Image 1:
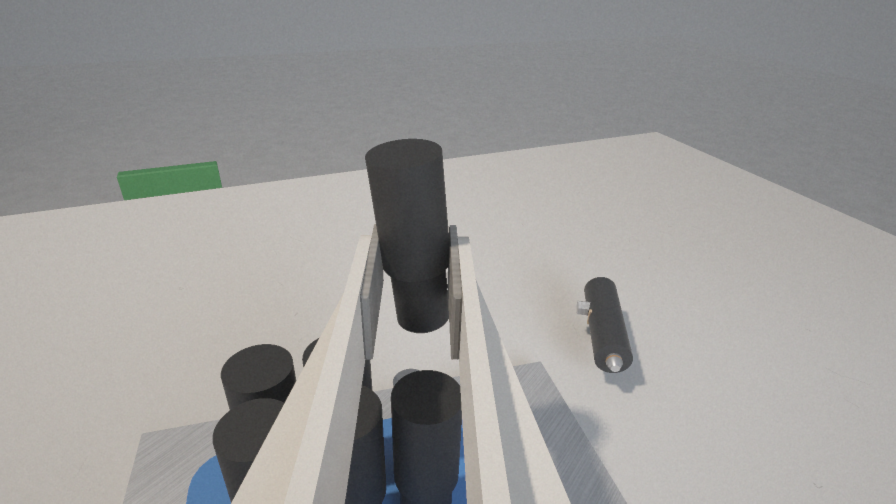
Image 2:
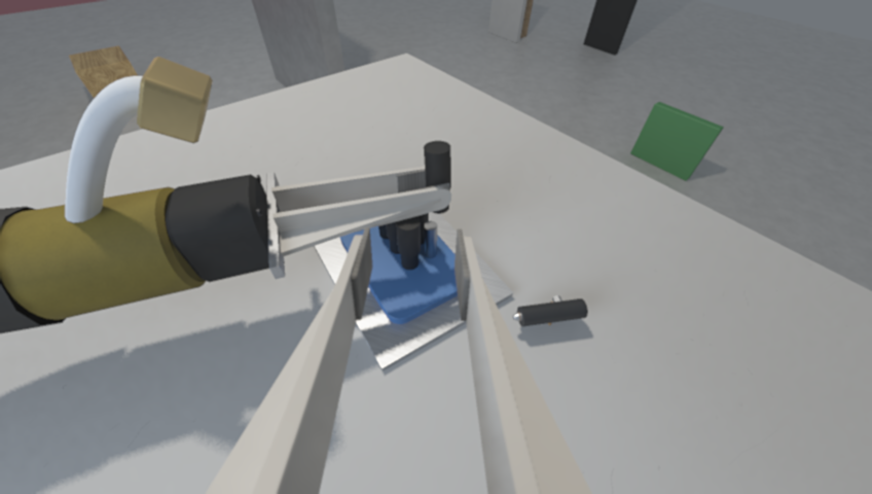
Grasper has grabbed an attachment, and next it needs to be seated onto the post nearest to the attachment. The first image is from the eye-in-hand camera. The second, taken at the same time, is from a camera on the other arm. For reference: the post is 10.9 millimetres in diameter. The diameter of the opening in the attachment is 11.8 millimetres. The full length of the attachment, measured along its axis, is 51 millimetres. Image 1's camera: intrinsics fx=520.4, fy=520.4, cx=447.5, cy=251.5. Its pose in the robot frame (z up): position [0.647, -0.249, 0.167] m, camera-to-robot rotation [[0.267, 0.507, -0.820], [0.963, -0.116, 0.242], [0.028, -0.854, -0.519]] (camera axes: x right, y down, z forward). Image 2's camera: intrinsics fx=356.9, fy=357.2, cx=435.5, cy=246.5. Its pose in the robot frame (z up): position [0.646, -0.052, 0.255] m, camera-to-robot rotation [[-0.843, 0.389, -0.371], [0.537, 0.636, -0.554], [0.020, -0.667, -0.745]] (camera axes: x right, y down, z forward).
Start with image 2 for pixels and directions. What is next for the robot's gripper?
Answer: Swing the attachment's tail end 3° right and 5° to the near side, pivoting on its bottom. Shift the attachment 6.2 mm left and 1.8 mm to the far side. Then guide it straight on.
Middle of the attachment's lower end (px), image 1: [423, 316]
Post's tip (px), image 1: [410, 381]
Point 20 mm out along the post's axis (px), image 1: [409, 330]
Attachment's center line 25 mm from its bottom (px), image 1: [414, 244]
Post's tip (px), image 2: [431, 225]
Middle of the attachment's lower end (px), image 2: [439, 207]
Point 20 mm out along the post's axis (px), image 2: [431, 207]
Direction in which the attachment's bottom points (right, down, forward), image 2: [0.04, 0.73, 0.69]
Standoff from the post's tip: 21.0 mm
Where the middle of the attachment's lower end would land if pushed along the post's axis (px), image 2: [438, 227]
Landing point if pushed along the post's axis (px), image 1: [423, 369]
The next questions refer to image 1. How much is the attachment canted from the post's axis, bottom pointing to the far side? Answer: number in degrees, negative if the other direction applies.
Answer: 1
